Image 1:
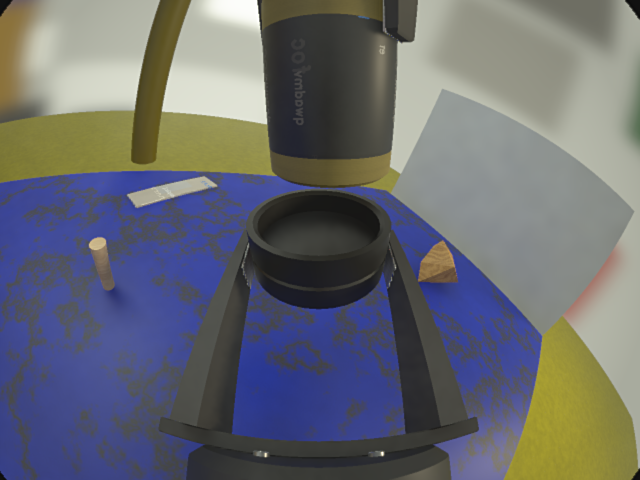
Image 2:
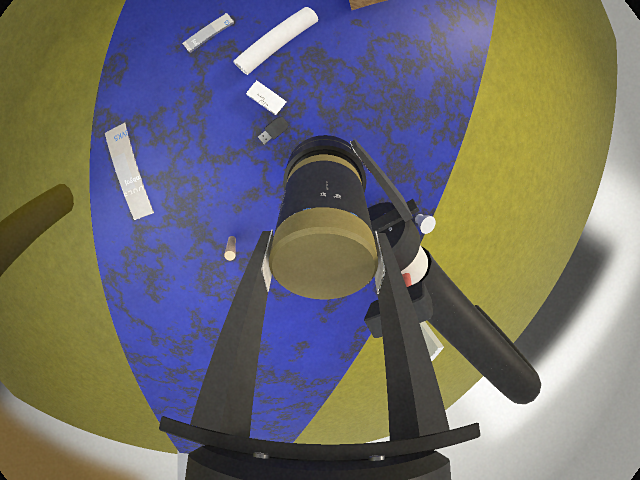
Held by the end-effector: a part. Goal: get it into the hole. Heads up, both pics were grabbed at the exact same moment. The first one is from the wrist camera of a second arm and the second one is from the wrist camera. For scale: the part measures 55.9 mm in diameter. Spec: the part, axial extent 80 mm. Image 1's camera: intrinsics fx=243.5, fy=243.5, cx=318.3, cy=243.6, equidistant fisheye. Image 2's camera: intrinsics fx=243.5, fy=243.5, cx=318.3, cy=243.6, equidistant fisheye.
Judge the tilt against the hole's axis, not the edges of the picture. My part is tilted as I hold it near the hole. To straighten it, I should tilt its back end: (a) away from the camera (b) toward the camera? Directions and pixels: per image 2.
b
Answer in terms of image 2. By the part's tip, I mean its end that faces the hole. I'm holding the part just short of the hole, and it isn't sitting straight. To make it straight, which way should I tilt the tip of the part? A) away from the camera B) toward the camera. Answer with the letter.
A
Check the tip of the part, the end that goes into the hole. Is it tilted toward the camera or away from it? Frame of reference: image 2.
Toward the camera
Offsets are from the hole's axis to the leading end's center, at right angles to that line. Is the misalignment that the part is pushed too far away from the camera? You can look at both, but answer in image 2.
No
